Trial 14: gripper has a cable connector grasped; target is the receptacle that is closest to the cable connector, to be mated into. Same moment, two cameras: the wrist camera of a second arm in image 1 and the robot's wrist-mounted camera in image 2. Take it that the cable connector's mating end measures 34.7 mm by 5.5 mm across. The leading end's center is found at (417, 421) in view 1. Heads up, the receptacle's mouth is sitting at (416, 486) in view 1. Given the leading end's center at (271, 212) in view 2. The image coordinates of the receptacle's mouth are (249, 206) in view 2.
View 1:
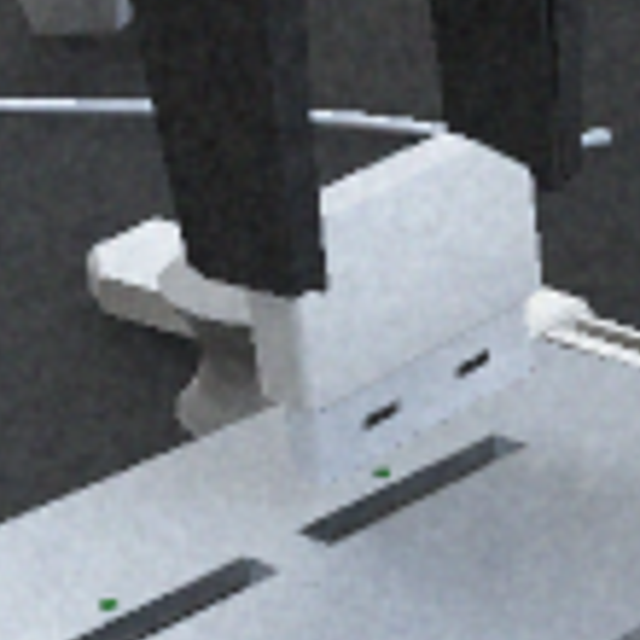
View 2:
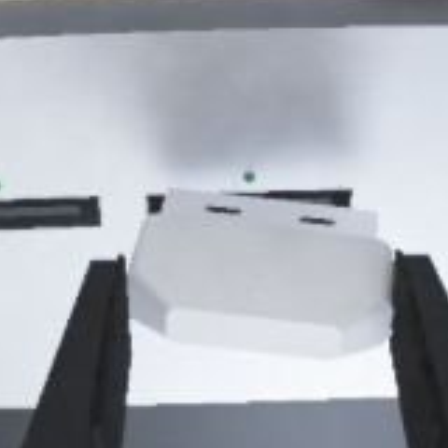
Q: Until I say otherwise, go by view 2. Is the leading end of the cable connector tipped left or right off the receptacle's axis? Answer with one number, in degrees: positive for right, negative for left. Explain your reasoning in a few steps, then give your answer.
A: Leading end at (271, 212)
30 mm back along its center line: (255, 322)
If it were straight, that would be at (282, 315)
The difference has a component of 27.9 px left
At about 6.87 px/mm, that's 27.9 / 6.87 = 4.1 mm
Its rear end leans asin(4.1 / 30) = 8° that way, so its leading end points right
So: 8
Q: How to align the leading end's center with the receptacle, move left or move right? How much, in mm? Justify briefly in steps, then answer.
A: Leading end at (271, 212), receptacle at (249, 206)
Gap along the axis ≈ 6.7 mm
Pushed straight in, it lands at (269, 193)
Its miss has a component of 20.8 px right
Scale that way ≈ 5.86 px/mm
Offset = 20.8 / 5.86 = 3.5 mm
So: 3.5 mm left
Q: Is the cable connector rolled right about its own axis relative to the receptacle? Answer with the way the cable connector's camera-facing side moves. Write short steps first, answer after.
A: Across its leading end, its midline runs from (167, 200) to (375, 224)
Matched to the receptacle, that would run from (167, 208) to (376, 217)
So it's rolled about 5° right
So: Yes
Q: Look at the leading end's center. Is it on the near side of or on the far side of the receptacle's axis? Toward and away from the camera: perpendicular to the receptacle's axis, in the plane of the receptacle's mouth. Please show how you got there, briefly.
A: View 2: leading end at (271, 212), receptacle at (249, 206)
View 1: leading end at (417, 421), receptacle at (416, 486)
Let g be the gap along the axis, d the offset away from view 2's camera, and s the offset to the right in view 2
s ≈ 3.5 mm
In view 2 it looks 1.3 mm out along the axis: 0.49 g + 0.87 d - 0.01 s = 1.3
In view 1 it looks 7.8 mm out along the axis: 0.91 g - 0.26 d + 0.31 s = 7.8
Solving: g = 6.7 mm, d = -2.3 mm
So: Near side
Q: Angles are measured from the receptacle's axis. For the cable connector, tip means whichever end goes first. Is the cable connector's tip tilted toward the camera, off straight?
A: Yes.
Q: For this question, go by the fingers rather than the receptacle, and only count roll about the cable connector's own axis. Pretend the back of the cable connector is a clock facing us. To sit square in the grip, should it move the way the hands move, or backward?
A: It should move backward, 5°.
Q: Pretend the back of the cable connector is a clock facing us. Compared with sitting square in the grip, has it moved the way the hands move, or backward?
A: It has moved the way the hands move, 5°.
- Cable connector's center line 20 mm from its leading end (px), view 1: (398, 273)
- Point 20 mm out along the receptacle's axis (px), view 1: (407, 329)
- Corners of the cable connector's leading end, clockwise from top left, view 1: (293, 474), (502, 357), (533, 370), (324, 490)
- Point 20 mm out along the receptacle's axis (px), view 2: (254, 269)
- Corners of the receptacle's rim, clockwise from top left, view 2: (145, 194), (352, 188), (351, 218), (147, 224)
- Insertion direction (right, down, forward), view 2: [-0.04, -0.55, 0.84]
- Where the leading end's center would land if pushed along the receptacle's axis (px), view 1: (420, 472)
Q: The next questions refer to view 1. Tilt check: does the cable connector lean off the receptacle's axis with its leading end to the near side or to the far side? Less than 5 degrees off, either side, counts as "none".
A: Far side
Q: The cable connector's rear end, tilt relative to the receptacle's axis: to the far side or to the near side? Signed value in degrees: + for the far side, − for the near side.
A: -7
